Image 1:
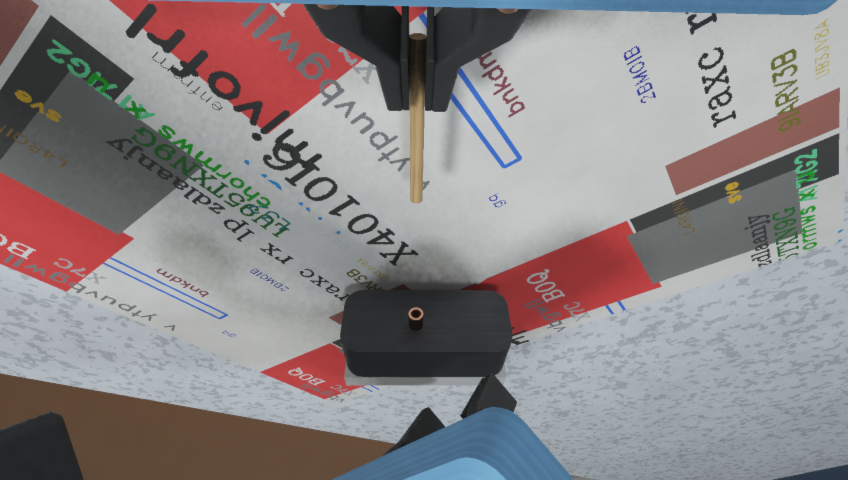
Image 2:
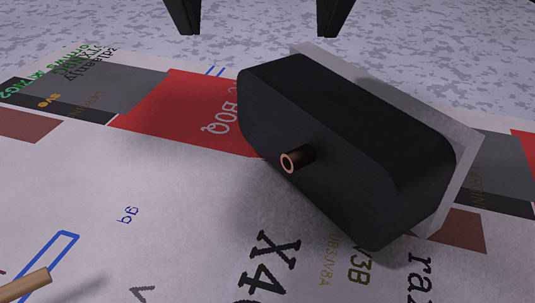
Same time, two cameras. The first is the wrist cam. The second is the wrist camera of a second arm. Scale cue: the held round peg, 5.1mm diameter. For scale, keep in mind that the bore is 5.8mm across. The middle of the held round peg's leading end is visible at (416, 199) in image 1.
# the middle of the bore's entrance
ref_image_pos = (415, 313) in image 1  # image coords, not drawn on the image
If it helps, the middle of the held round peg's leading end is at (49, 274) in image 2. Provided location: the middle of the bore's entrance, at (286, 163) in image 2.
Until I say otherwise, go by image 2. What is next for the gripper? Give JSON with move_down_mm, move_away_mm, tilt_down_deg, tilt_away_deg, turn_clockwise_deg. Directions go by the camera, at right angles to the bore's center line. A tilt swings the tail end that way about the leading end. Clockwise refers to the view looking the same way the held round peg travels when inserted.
{"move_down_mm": -0.3, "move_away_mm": 0.2, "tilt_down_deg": 0, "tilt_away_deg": 0, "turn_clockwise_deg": 0}
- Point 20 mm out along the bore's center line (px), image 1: (416, 293)
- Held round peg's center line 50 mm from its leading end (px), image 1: (417, 84)
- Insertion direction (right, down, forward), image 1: [-0.02, 0.67, 0.74]
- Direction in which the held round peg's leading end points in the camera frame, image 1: [-0.02, 0.68, 0.74]
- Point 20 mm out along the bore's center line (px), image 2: (244, 183)
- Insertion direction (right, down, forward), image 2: [0.81, -0.35, 0.47]
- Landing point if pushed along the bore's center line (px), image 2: (287, 164)
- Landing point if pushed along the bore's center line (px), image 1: (415, 313)
